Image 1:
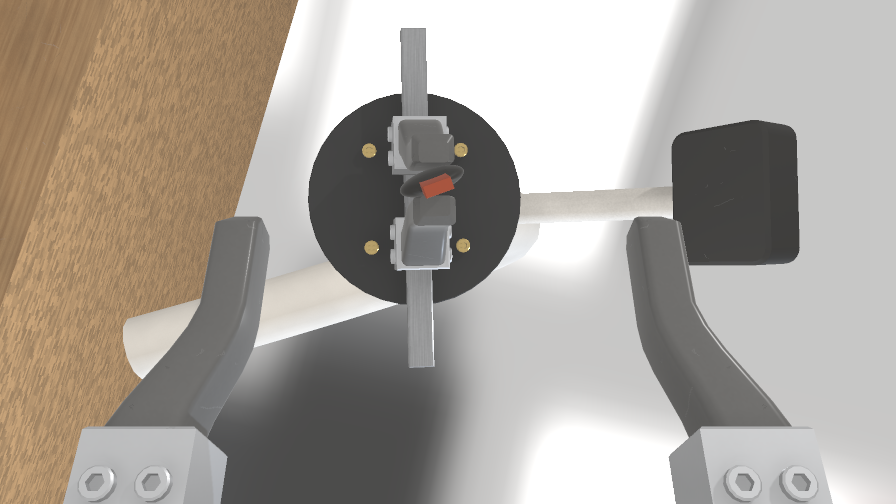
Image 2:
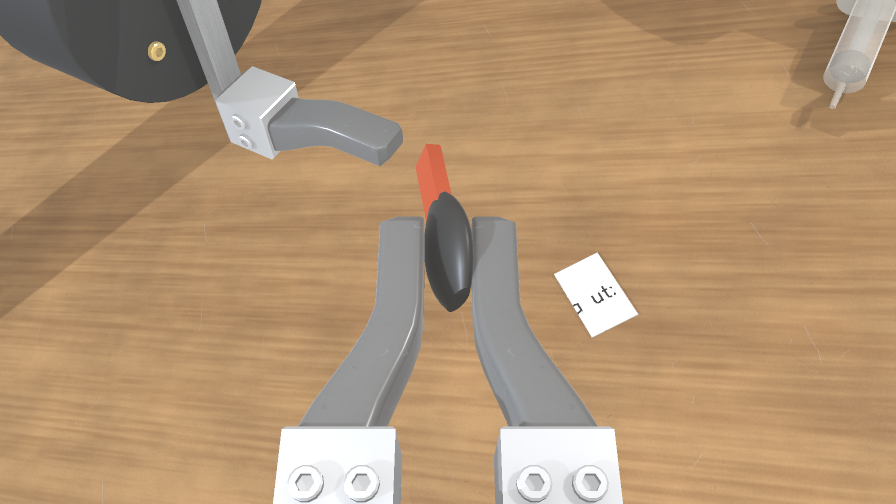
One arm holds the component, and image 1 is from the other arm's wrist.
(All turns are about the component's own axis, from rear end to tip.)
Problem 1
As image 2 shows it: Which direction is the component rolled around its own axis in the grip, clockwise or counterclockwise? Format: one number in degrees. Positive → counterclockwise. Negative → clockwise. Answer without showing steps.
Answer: -19

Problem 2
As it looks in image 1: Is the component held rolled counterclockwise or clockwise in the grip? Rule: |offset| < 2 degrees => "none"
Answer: Counterclockwise
